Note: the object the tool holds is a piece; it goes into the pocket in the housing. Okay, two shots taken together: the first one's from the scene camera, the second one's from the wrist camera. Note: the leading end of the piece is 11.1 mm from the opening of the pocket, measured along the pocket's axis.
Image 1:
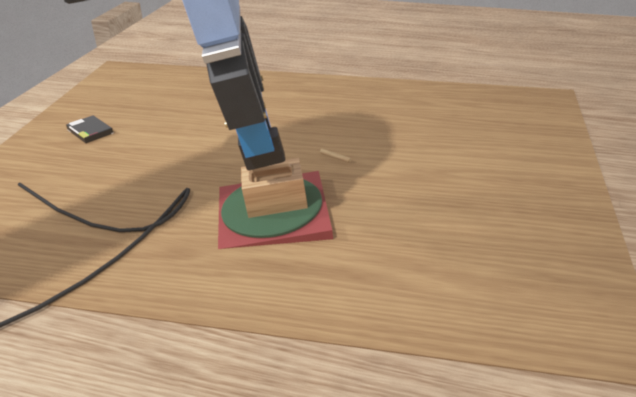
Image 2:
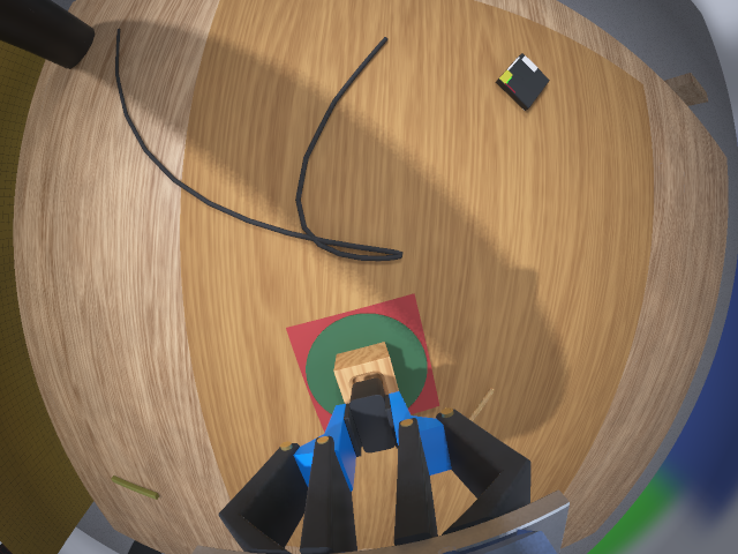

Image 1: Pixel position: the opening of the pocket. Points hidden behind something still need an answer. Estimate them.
[271, 172]
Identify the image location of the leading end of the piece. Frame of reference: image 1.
[265, 161]
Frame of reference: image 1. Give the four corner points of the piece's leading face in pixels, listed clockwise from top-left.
[246, 160], [284, 150], [285, 161], [246, 171]
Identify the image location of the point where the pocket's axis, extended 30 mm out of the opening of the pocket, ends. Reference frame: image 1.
[264, 139]
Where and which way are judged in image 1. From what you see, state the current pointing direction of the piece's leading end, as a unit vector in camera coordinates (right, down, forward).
[0.21, 0.78, 0.58]
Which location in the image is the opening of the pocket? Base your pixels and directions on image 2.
[372, 399]
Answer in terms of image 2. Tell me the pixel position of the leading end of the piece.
[372, 405]
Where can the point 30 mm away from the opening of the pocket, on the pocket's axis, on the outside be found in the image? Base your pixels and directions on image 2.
[375, 428]
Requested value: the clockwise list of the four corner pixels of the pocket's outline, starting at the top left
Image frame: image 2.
[350, 379], [379, 372], [392, 417], [365, 424]
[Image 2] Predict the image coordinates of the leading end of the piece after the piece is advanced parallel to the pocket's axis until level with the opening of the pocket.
[371, 396]
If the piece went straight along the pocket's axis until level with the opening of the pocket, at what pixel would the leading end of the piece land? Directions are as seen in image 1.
[268, 173]
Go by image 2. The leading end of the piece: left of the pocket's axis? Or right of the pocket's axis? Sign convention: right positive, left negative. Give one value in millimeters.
-0.2
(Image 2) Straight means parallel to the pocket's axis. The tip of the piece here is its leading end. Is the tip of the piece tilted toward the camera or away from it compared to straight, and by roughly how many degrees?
Away from the camera, 5°
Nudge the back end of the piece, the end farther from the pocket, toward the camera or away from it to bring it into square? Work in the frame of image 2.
Away from it
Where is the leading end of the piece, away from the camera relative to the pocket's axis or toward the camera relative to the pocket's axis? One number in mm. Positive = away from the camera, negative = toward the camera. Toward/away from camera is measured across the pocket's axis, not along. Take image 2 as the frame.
-2.5
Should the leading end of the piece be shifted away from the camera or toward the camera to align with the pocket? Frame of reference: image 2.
away
